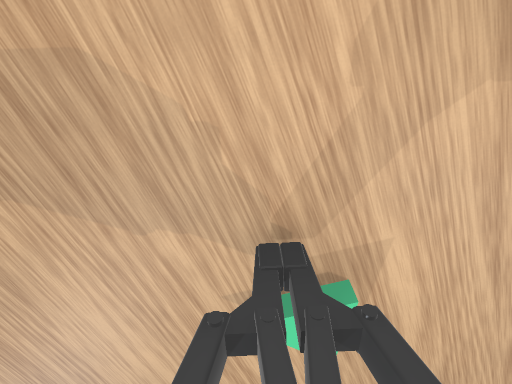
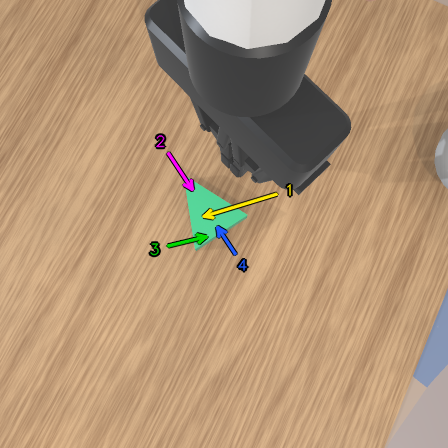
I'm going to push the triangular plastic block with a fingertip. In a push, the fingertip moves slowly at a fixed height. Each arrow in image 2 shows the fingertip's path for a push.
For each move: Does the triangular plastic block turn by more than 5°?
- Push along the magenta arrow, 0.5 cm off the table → No.
